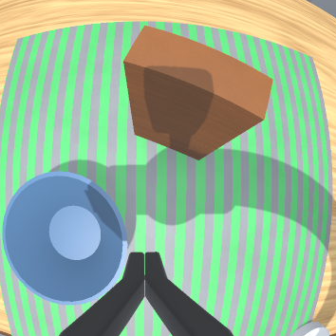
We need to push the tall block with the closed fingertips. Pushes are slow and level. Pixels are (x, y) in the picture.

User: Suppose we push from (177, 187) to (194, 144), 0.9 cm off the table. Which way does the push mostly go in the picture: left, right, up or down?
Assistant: up

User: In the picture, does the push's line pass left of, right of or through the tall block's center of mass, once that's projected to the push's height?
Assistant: Right of it

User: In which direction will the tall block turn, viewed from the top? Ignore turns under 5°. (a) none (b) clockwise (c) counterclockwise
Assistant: c
